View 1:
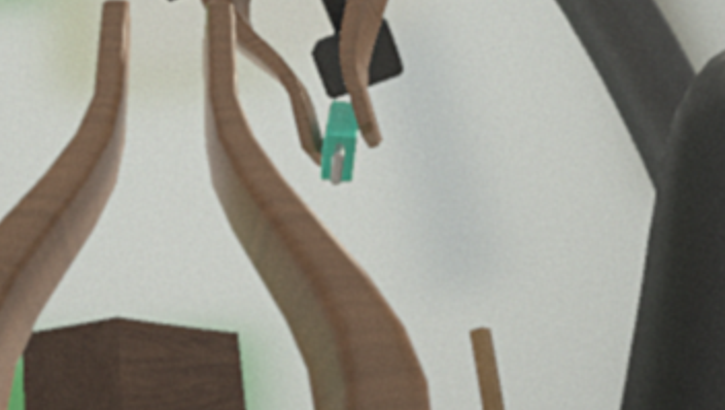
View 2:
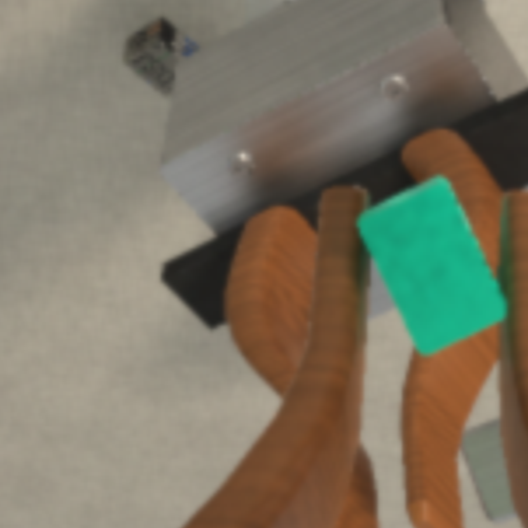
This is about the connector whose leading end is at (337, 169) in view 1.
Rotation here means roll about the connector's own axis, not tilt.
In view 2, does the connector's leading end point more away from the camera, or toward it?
Away

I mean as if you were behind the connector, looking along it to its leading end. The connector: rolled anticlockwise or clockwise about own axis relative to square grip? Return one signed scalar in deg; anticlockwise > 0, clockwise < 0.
27

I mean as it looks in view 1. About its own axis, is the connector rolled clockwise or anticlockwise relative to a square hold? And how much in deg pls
27 deg clockwise

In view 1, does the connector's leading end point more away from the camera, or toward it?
Toward
